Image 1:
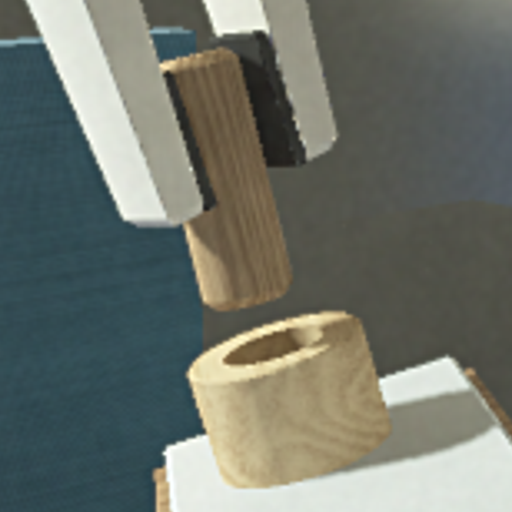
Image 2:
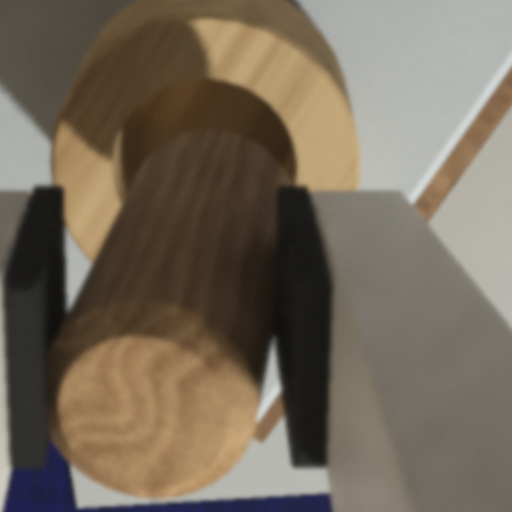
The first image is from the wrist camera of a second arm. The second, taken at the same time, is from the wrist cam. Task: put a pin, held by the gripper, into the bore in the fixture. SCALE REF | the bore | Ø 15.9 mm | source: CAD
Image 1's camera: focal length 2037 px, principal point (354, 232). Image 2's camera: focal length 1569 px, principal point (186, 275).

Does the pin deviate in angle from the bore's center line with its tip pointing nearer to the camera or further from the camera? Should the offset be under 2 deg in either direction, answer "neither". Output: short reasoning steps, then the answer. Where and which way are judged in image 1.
If it were straight, the pin would be seen about 77° from end-on
It's seen about 82° from end-on
Its tail end leans 82 - 77 = 5° further from the camera, so its tip points nearer to the camera
So: nearer
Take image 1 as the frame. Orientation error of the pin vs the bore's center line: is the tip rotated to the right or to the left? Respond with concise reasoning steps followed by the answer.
Tip at (251, 301)
30 mm back along its center line: (201, 102)
If it were straight, that would be at (191, 106)
The difference has a component of 11.7 px to the right
At about 6.9 px/mm, that's 11.7 / 6.9 = 1.7 mm
Its tail end leans asin(1.7 / 30) = 3° that way, so its tip points to the left
So: left
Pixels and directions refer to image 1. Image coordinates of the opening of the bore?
(273, 345)
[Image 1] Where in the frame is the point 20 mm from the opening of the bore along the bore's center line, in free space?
(234, 218)
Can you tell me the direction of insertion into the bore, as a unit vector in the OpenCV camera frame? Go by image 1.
[0.28, 0.94, 0.21]
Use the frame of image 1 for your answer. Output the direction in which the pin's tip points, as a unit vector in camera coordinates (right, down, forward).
[0.23, 0.97, 0.12]
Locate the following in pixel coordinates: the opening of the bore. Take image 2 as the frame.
(204, 169)
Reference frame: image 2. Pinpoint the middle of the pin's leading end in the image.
(215, 203)
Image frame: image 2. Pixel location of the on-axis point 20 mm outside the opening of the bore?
(196, 247)
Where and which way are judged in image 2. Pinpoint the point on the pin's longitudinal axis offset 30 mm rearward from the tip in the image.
(160, 365)
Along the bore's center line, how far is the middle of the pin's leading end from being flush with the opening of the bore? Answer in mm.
7.5 mm
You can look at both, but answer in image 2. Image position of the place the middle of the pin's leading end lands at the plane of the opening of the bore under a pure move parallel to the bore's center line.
(217, 176)
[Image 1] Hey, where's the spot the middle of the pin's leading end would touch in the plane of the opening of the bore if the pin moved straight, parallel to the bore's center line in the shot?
(265, 348)
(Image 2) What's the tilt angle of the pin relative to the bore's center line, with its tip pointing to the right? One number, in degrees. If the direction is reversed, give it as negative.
5
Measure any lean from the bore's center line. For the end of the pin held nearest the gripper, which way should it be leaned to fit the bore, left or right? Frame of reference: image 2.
right
